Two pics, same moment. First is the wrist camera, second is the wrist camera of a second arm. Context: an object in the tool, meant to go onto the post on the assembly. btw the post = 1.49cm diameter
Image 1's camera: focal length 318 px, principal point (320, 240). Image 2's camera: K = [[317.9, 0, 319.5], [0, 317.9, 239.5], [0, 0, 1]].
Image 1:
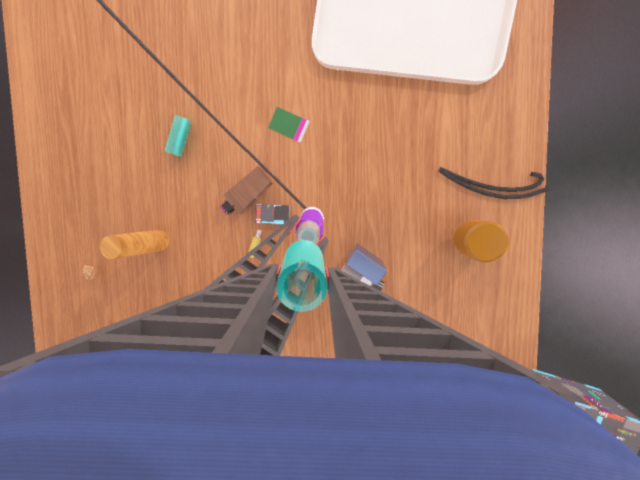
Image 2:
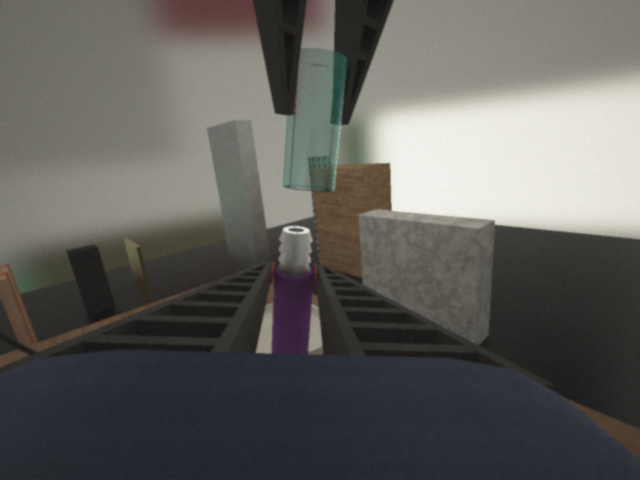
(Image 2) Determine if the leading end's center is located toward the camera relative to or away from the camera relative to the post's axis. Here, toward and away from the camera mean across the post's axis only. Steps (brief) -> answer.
Image 2: leading end at (308, 188), post at (296, 229)
Image 1: leading end at (303, 258), post at (307, 237)
Let g be the gap along the axis, d the offset away from image 2's camera, and s the offset to the right in image 2
s ≈ 4.0 mm
In image 2 it looks 16.9 mm out along the axis: 0.96 g + 0.27 d = 16.9
In image 1 it looks 12.0 mm out along the axis: 0.21 g - 0.89 d + 0.4 s = 12.0
Solving: g = 19.6 mm, d = -7.1 mm
Answer: Toward

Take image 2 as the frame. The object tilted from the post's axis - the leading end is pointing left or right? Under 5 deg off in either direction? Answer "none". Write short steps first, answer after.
Leading end at (308, 188)
30 mm back along its center line: (314, 108)
If it were straight, that would be at (313, 108)
The difference has a component of 1.6 px right
At about 2.66 px/mm, that's 1.6 / 2.66 = 0.6 mm
Its back end leans asin(0.6 / 30) = 1° that way, so its leading end points left
Answer: none

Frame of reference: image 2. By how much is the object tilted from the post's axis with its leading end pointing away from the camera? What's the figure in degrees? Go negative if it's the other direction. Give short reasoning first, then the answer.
If it were straight, the object would be seen about 82° from end-on
It's seen about 85° from end-on
Its back end leans 85 - 82 = 3° away from the camera, so its leading end points toward the camera
Answer: -3
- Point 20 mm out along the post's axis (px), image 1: (305, 244)
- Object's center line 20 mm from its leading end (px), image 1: (303, 268)
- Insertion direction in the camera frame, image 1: [0.01, -0.21, 0.98]
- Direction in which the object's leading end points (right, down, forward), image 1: [-0.03, -0.19, 0.98]
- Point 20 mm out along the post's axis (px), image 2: (298, 184)
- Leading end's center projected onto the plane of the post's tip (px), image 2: (305, 234)
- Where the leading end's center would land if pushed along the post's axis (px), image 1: (305, 249)

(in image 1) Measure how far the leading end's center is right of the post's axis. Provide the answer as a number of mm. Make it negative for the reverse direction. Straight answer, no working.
-1.2

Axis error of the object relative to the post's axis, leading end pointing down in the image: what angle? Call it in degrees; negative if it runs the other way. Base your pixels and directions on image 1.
1
